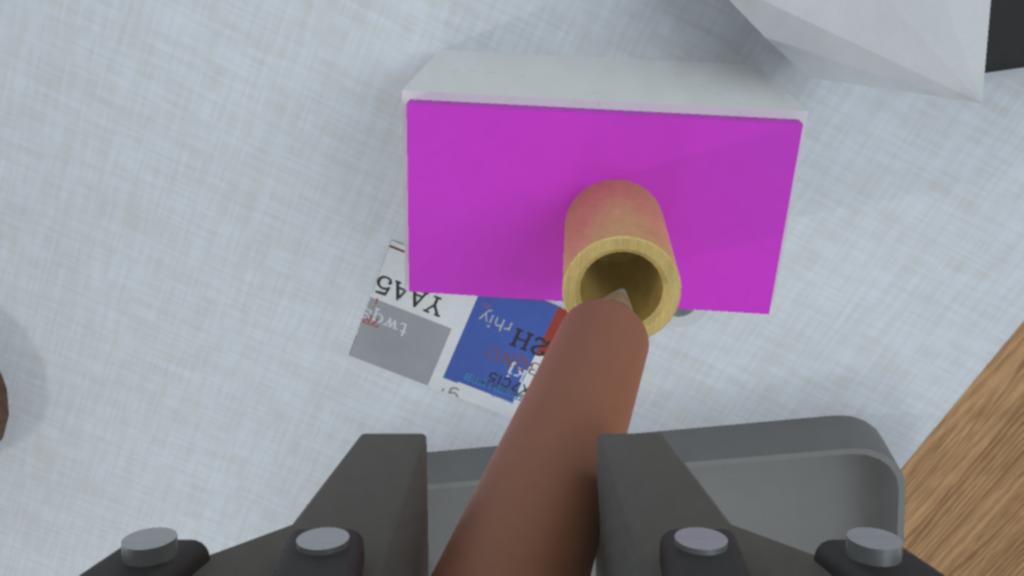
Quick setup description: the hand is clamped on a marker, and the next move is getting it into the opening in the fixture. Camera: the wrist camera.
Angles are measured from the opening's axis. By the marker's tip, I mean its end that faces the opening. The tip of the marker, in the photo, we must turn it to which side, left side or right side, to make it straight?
left
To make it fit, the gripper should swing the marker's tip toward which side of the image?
Left
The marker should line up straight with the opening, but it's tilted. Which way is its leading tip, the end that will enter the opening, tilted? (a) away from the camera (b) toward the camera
a
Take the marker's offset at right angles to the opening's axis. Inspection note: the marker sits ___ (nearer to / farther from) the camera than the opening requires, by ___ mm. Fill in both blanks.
Nearer to, 1.0 mm
